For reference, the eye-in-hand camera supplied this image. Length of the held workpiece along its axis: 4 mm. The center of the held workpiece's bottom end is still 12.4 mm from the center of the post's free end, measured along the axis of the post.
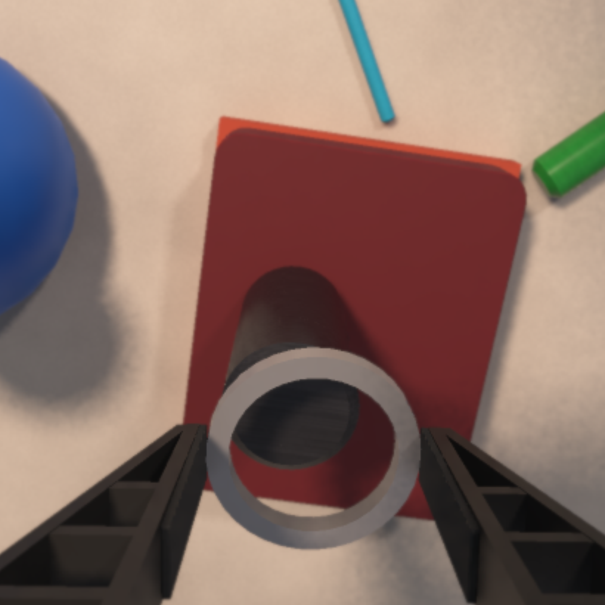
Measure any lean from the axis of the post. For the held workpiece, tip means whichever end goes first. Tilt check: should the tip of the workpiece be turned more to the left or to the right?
right
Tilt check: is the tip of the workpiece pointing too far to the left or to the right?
left
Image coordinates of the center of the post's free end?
(290, 412)
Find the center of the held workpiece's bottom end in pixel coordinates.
(312, 444)
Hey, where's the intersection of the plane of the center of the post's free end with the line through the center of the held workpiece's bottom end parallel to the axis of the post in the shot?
(311, 412)
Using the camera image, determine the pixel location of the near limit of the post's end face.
(289, 357)
